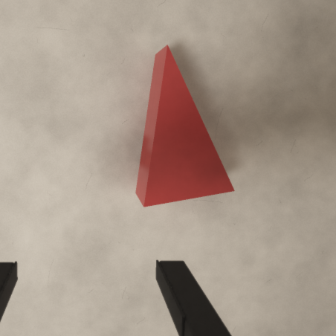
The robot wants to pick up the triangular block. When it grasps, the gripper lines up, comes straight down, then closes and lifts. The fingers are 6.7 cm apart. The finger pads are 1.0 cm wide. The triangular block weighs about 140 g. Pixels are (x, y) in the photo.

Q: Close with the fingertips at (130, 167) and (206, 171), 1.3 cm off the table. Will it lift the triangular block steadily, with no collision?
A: No
